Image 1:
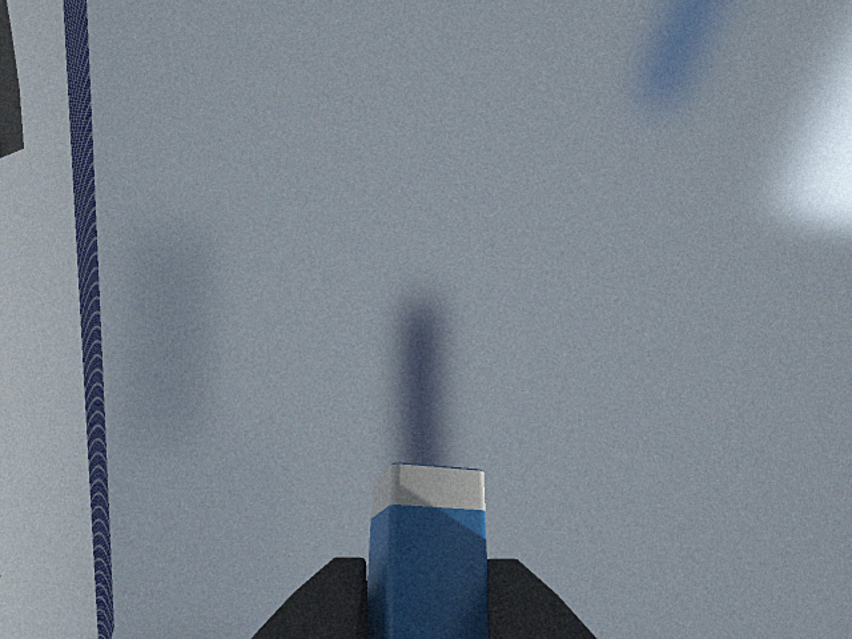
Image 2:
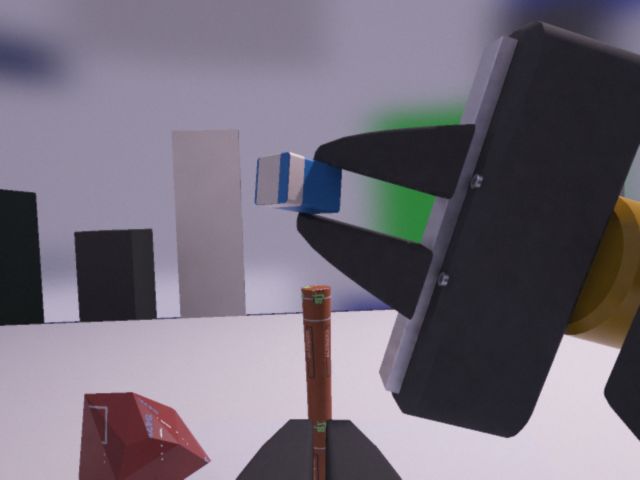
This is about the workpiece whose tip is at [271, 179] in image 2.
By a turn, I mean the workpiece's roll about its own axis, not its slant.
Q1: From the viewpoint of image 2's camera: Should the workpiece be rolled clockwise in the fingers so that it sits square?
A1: Yes
